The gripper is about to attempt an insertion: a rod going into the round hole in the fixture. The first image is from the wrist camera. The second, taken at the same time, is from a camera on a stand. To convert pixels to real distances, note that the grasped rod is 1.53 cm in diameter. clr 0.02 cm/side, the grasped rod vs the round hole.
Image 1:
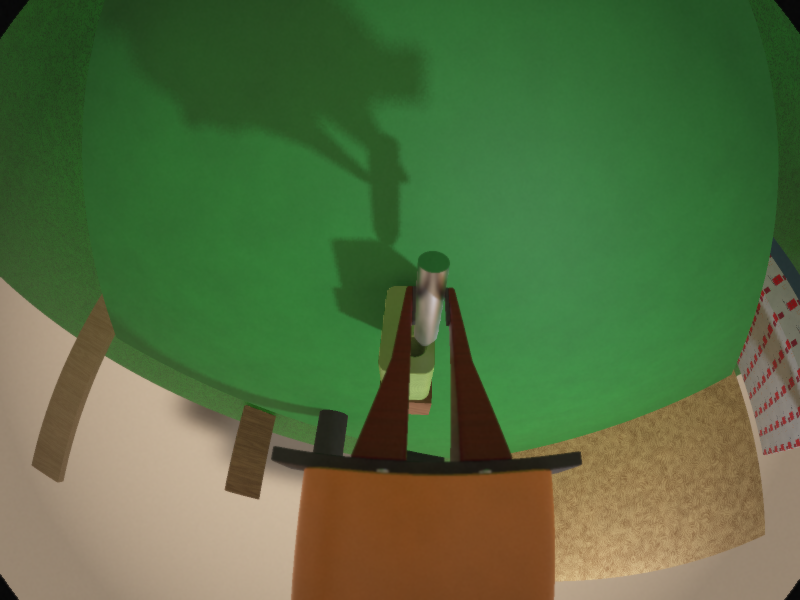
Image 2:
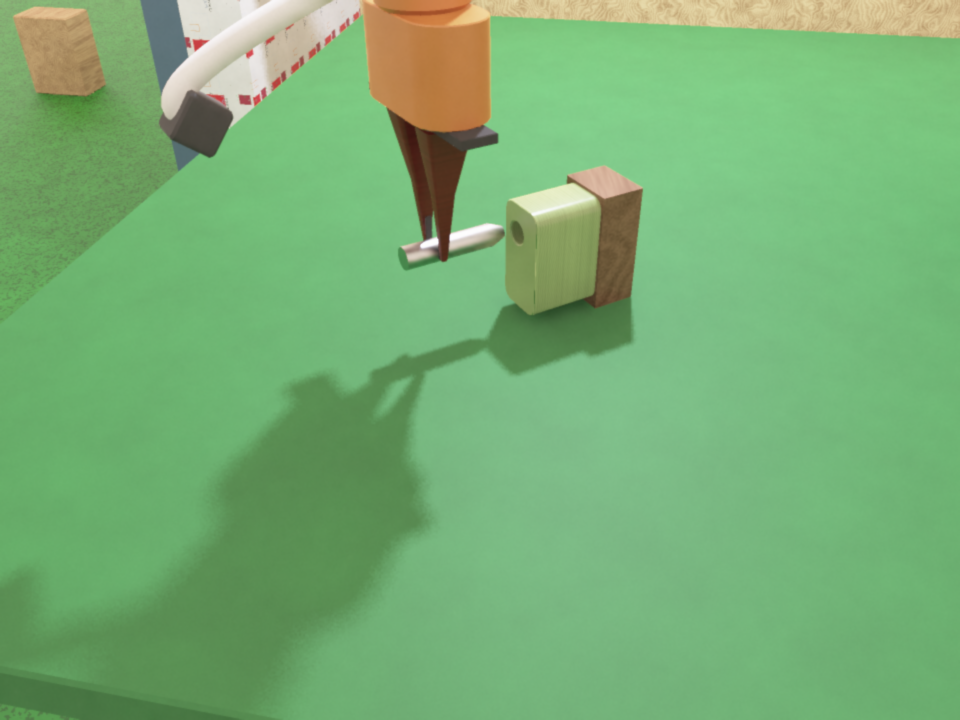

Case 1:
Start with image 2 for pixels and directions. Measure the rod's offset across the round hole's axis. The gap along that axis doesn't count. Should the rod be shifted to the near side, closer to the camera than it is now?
Yes
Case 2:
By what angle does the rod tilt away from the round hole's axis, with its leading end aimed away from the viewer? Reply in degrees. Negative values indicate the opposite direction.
0
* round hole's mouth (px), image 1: (414, 346)
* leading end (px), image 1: (424, 340)
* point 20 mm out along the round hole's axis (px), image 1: (415, 329)
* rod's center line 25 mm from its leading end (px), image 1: (427, 318)
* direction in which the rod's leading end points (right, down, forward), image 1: [0.00, 0.61, 0.79]
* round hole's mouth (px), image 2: (516, 233)
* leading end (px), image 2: (501, 231)
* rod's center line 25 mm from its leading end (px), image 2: (468, 240)
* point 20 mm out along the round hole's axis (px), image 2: (490, 240)
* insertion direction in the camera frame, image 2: [0.87, -0.30, 0.40]
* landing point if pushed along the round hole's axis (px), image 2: (511, 229)
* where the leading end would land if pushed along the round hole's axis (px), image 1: (424, 346)
